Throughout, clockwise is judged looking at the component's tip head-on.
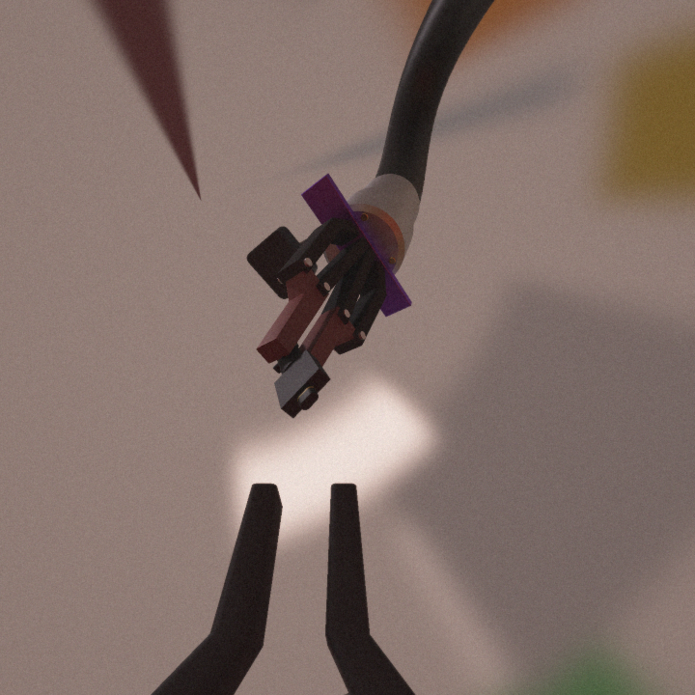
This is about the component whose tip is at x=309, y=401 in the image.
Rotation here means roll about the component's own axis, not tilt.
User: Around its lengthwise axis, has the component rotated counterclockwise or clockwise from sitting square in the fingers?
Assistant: counterclockwise
